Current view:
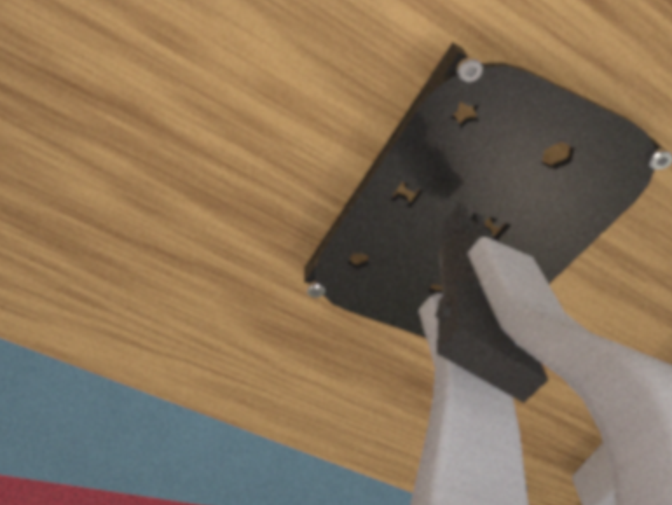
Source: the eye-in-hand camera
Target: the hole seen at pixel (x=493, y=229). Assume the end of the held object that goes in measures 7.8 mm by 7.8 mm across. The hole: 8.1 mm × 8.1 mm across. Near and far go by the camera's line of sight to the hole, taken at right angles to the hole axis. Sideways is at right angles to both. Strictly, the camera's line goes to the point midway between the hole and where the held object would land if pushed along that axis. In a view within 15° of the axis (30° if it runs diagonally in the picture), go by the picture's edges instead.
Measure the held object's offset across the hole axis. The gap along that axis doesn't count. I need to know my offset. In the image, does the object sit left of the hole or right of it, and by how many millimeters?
Left of it, 6.7 mm
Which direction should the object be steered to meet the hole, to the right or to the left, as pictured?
It should be steered to the right.
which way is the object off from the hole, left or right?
left
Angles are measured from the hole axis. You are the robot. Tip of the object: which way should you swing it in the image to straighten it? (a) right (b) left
b
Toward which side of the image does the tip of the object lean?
Right
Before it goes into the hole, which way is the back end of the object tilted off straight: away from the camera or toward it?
The back end is tilted 15° toward the camera.
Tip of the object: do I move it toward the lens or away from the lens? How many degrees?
Toward the lens, 15°
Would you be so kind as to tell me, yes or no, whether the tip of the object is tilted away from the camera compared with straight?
Yes
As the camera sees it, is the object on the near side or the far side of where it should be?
the near side
